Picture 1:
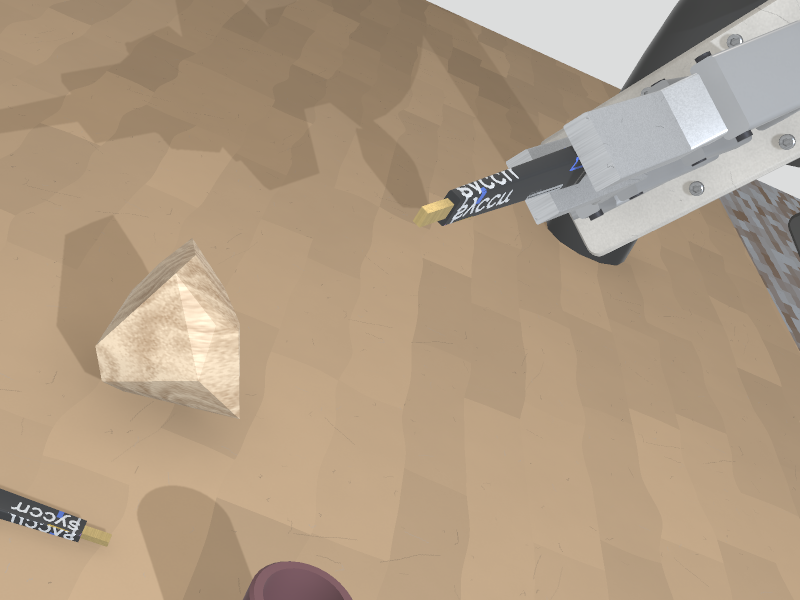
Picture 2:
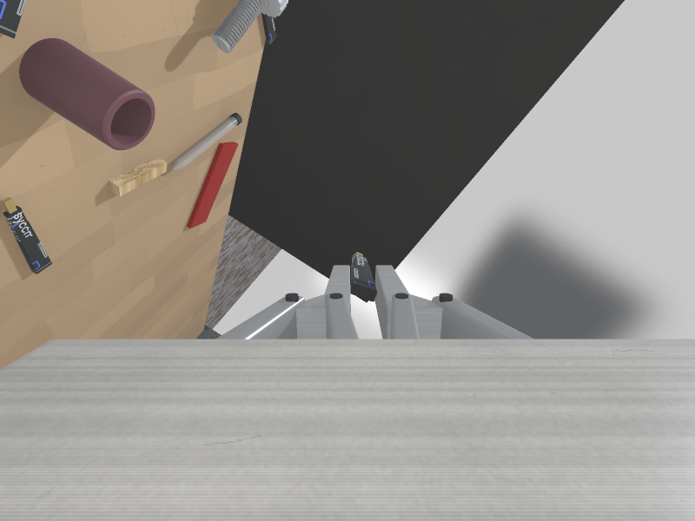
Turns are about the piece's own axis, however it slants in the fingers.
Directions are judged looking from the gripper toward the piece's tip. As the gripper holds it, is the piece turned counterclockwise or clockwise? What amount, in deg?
21° clockwise
